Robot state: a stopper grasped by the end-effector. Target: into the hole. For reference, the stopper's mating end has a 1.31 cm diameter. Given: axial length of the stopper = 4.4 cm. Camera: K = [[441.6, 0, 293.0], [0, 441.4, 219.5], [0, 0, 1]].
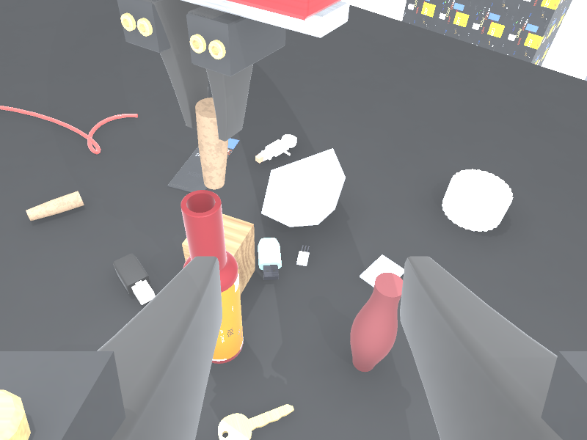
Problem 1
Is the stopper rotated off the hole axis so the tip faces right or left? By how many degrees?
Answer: Left, 3.1 degrees
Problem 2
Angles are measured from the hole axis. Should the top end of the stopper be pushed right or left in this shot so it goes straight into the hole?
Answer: Left.
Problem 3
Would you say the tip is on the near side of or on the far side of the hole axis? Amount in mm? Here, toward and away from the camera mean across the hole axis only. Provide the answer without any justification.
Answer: Far side, 6.6 mm
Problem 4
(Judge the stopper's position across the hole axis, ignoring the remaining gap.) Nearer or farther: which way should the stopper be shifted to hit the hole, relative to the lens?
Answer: Nearer
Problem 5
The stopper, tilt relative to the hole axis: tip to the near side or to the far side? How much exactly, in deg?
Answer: Far side, 5.1 degrees
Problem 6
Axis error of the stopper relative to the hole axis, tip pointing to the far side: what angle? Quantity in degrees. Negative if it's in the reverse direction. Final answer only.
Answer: 5.1
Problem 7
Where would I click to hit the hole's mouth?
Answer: (200, 202)
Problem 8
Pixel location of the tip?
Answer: (214, 182)
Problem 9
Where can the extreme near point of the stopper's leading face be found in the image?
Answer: (215, 189)
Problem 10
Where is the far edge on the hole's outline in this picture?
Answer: (199, 193)
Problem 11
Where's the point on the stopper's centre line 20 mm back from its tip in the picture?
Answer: (213, 151)
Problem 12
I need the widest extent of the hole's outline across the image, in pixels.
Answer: 29 px
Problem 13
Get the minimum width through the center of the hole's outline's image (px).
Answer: 19 px
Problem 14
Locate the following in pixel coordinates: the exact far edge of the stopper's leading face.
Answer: (213, 174)
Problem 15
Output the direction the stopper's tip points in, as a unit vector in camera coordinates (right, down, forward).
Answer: [-0.12, 0.63, 0.76]
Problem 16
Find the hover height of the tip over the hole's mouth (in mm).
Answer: 6.7 mm
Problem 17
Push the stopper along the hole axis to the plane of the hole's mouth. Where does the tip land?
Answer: (215, 192)
